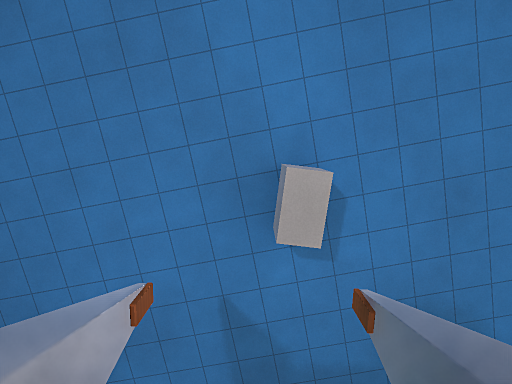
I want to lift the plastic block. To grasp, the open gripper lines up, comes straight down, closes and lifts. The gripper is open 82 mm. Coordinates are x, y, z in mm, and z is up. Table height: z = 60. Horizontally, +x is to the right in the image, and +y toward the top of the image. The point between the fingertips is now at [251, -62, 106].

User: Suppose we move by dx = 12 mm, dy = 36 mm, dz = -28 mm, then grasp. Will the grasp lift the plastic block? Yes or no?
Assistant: Yes

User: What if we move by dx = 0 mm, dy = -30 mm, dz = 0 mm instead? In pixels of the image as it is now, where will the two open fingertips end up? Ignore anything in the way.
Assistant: [157, 356] and [348, 361]
